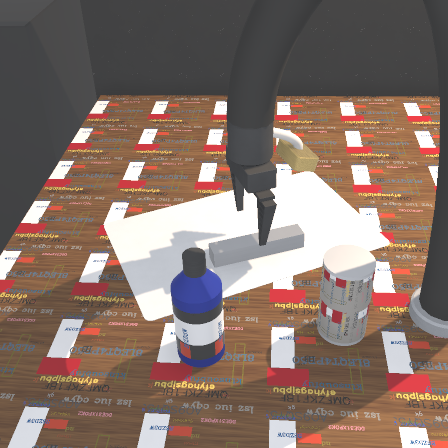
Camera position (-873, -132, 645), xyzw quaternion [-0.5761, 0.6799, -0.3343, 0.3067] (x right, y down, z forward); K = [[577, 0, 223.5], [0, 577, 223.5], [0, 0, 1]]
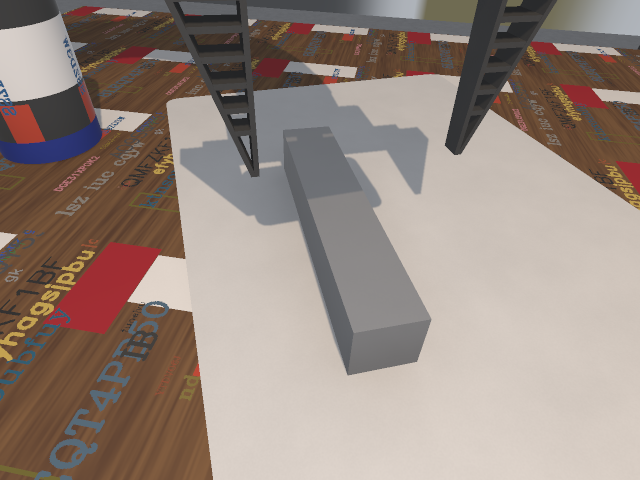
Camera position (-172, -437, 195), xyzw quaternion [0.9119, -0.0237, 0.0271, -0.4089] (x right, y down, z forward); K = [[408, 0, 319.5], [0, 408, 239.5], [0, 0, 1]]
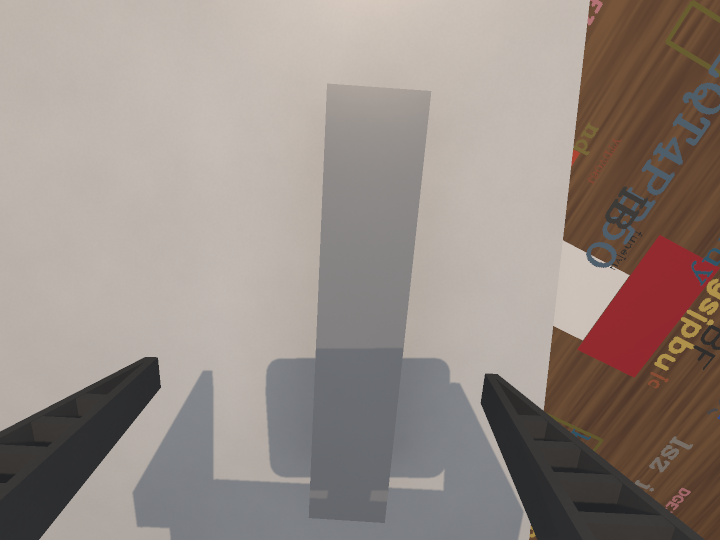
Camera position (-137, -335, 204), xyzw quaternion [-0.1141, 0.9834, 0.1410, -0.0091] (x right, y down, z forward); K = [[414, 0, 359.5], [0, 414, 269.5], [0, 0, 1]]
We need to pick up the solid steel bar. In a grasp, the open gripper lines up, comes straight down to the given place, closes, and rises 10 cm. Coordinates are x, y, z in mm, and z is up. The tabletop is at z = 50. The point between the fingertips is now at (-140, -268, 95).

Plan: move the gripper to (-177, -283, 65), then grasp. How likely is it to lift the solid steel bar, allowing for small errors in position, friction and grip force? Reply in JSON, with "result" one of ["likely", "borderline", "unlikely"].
{"result": "likely"}

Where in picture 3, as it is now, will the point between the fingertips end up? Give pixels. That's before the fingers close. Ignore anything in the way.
(439, 321)

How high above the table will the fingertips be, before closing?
15 mm

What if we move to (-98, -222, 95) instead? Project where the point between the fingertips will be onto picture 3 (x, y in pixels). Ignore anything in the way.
(165, 476)

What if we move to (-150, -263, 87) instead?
(353, 385)

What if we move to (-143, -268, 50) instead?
(341, 322)

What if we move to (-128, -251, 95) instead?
(273, 420)

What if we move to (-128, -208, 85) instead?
(259, 503)

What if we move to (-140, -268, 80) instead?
(326, 355)

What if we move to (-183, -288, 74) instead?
(464, 323)
